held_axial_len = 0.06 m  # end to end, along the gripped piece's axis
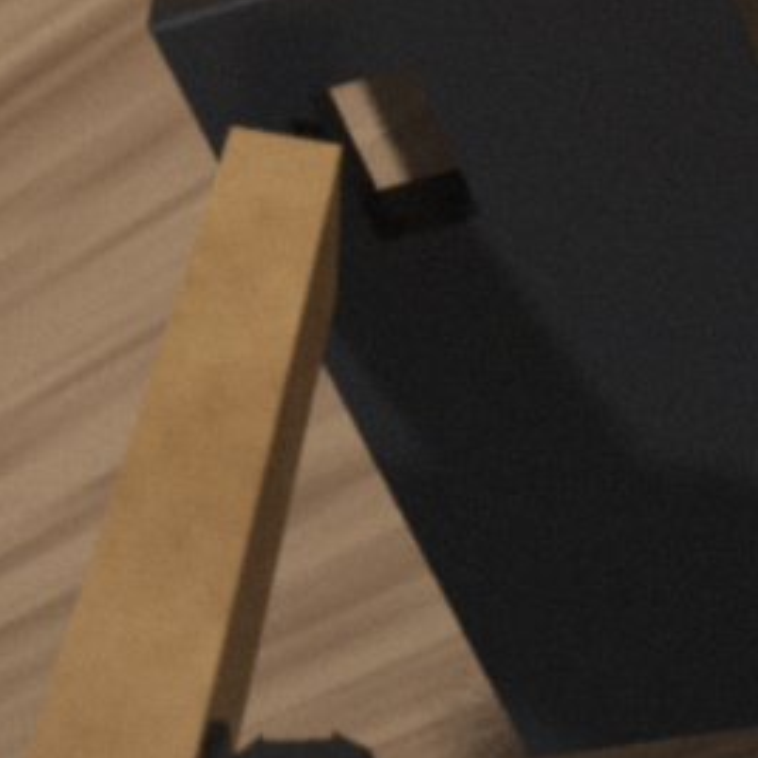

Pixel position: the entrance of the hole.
(395, 156)
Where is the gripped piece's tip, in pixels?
(284, 212)
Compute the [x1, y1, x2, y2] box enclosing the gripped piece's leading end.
[231, 126, 341, 295]
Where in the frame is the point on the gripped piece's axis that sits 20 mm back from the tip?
(216, 467)
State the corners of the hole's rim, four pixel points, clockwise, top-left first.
(307, 95), (411, 65), (482, 217), (380, 242)
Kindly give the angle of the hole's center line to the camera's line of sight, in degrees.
38
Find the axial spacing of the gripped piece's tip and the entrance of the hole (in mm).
6
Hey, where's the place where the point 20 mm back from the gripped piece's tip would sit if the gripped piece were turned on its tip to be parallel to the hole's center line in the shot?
(274, 464)
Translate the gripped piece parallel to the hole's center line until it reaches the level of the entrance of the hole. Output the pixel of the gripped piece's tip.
(287, 148)
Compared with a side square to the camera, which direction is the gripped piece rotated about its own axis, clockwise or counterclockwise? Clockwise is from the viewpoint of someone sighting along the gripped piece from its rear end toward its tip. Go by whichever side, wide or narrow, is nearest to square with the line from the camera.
counterclockwise
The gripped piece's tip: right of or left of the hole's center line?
left
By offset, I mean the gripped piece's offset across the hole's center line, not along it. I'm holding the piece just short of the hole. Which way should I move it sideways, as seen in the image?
Right.
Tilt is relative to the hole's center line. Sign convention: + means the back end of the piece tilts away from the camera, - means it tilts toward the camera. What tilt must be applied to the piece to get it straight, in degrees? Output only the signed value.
-3
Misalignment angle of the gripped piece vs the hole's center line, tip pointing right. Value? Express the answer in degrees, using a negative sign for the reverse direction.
9
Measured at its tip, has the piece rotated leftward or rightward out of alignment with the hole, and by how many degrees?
Rightward, 9°
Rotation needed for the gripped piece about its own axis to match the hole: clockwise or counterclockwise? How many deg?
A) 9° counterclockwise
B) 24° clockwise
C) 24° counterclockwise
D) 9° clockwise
C
